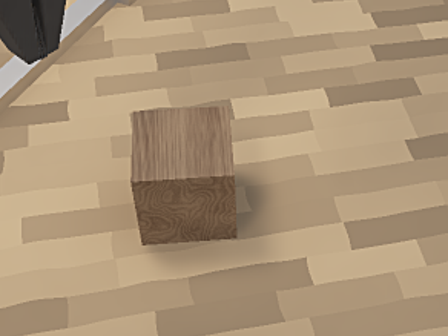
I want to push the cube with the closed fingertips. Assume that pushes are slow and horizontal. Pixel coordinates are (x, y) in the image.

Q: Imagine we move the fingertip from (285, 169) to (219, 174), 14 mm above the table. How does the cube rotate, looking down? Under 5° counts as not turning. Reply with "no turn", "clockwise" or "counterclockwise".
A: counterclockwise
